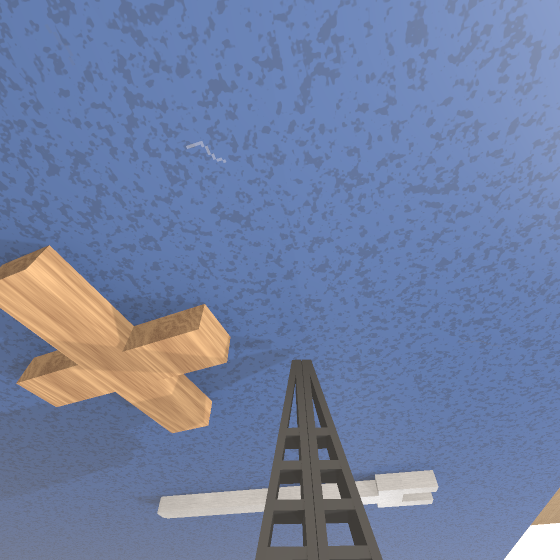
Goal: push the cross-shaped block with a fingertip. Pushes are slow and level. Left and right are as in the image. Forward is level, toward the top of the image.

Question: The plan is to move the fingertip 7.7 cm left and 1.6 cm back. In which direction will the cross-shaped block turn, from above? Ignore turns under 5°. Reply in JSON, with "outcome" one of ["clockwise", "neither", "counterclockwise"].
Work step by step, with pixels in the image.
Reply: The push goes from (301, 364) to (118, 388).
In the image, it goes mostly left.
The center of mass is at (124, 359). Projected to the push's height, it's at (122, 364).
The push's line passes below the center of mass.
Pushing left, below the center of mass, turns it clockwise.
Answer: {"outcome": "clockwise"}

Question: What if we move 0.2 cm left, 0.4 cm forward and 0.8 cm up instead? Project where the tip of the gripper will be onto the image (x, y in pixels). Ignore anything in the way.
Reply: (298, 375)
